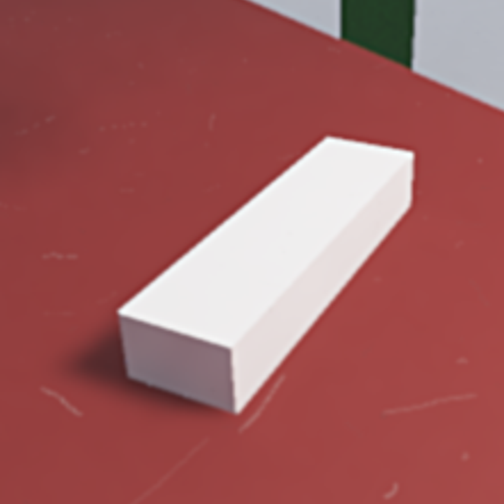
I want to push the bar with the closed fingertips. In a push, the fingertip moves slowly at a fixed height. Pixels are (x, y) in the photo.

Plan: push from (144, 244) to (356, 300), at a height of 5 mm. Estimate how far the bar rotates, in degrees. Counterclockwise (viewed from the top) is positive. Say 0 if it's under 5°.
45
